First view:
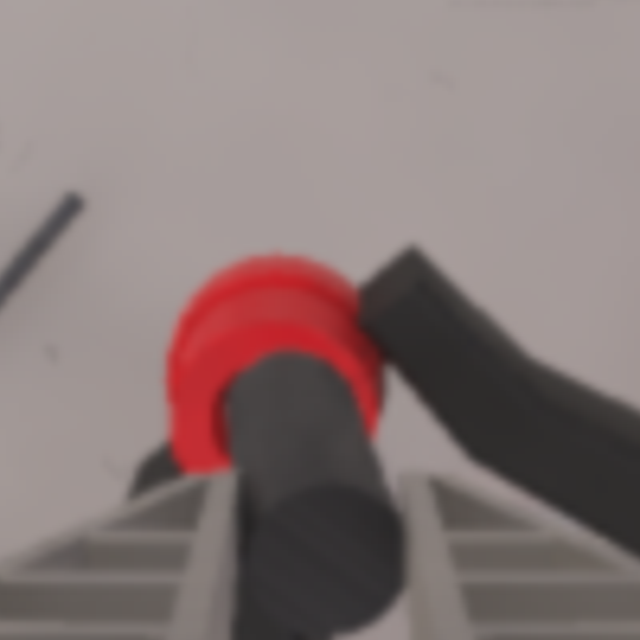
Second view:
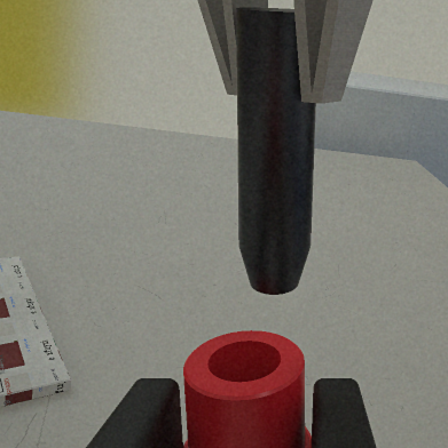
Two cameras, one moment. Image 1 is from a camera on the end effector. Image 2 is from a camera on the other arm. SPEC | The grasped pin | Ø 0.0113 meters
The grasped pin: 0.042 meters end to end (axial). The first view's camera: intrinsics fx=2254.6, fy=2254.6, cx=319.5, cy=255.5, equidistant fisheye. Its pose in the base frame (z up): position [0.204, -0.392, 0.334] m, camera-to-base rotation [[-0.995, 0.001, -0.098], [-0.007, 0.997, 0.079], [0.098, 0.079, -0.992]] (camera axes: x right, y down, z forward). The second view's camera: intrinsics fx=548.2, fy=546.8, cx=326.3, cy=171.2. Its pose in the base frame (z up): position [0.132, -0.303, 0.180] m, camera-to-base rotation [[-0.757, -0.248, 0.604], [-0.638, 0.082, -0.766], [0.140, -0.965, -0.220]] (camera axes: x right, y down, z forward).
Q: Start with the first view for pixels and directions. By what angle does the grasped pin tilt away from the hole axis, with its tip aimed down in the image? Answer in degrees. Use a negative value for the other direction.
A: -2
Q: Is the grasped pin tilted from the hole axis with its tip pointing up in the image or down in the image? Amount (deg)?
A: 2° up
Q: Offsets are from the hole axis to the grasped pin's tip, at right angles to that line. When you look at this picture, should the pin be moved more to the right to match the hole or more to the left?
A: left
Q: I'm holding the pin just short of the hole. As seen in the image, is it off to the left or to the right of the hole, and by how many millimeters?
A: To the right, 1.4 mm
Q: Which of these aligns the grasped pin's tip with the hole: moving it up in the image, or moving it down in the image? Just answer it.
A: down
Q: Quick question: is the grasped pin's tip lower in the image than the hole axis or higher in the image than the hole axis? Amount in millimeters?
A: 5.6 mm higher
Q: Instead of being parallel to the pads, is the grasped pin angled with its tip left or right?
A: left
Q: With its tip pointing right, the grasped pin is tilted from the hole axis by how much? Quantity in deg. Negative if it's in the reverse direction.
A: -5
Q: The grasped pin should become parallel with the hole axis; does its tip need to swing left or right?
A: right
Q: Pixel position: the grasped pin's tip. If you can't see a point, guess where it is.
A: (285, 392)
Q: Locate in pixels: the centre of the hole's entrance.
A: (272, 421)
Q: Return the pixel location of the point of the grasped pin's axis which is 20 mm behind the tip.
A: (303, 463)
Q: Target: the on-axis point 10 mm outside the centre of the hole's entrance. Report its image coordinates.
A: (270, 450)
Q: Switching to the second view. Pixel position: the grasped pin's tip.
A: (274, 281)
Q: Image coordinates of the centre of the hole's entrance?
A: (244, 360)
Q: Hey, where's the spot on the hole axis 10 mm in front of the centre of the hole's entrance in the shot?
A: (242, 303)
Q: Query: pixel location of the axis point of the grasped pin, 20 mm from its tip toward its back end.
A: (276, 164)
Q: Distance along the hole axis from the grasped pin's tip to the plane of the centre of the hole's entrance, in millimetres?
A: 12.0 mm
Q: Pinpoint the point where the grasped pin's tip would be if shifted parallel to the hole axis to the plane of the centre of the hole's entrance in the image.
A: (275, 348)
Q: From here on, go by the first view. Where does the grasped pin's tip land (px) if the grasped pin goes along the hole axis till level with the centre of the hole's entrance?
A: (287, 362)
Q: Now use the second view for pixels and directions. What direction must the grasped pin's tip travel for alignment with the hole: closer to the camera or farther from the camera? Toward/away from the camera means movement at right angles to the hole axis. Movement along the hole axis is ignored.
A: closer
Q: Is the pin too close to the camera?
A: No.
